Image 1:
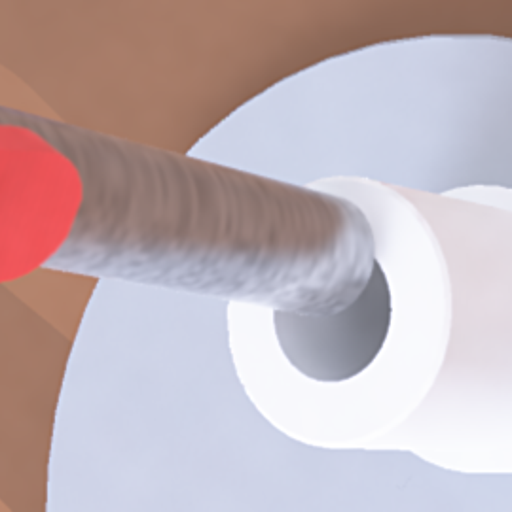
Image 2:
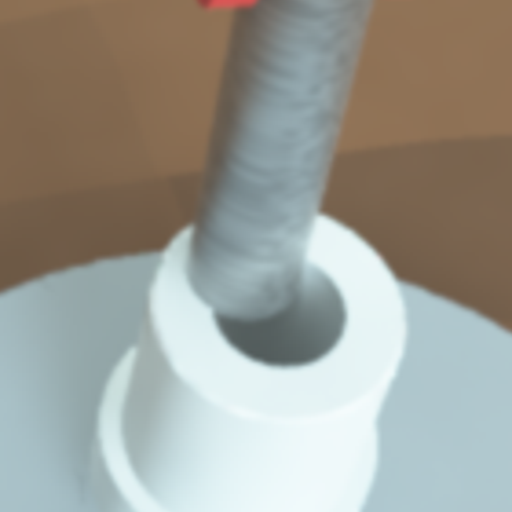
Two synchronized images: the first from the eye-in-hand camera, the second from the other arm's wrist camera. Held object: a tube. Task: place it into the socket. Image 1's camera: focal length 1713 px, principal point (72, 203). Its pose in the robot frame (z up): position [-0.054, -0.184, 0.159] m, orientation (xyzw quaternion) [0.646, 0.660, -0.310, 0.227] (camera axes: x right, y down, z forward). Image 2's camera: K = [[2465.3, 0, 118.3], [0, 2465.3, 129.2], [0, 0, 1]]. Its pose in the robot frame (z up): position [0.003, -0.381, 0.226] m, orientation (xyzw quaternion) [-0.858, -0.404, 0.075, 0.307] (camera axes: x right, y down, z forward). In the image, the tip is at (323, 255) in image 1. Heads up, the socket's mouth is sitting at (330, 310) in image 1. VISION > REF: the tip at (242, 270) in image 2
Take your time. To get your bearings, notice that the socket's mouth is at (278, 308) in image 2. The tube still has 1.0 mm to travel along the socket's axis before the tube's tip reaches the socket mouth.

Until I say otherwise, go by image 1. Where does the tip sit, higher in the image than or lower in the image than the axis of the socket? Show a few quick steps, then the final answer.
Tip at (323, 255), socket at (330, 310)
Gap along the axis ≈ 1.0 mm
Pushed straight in, it lands at (329, 256)
Its miss has a component of 52.8 px up in the image
Scale that way ≈ 11.47 px/mm
Offset = 52.8 / 11.47 = 4.6 mm
Answer: Higher

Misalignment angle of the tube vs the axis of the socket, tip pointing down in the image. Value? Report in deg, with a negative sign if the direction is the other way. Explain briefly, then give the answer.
Tip at (323, 255)
20 mm back along its center line: (170, 221)
If it were straight, that would be at (171, 231)
The difference has a component of 10.0 px up in the image
At about 12.68 px/mm, that's 10.0 / 12.68 = 0.8 mm
Its tail end leans asin(0.8 / 20) = 2° that way, so its tip points down in the image
Answer: 2

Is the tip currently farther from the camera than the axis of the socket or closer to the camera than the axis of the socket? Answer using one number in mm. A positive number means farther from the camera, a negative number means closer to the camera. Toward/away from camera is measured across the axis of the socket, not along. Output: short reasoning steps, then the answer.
Image 1: tip at (323, 255), socket at (330, 310)
Image 2: tip at (242, 270), socket at (278, 308)
Let g be the gap along the axis, d the offset away from image 1's camera, and s the offset downward in image 1
s ≈ -4.6 mm
In image 1 it looks 1.2 mm out along the axis: 0.59 g + 0.81 d + 0.02 s = 1.2
In image 2 it looks 2.3 mm out along the axis: 0.56 g - 0.66 d - 0.5 s = 2.3
Solving: g = 1.0 mm, d = 0.9 mm
Answer: 0.9
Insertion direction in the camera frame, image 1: [0.70, 0.12, 0.70]
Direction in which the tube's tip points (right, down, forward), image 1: [0.70, 0.16, 0.70]
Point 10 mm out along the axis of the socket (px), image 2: (298, 248)
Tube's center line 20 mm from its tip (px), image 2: (272, 137)
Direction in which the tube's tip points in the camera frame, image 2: [-0.09, 0.61, 0.79]
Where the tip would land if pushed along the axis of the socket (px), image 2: (241, 276)
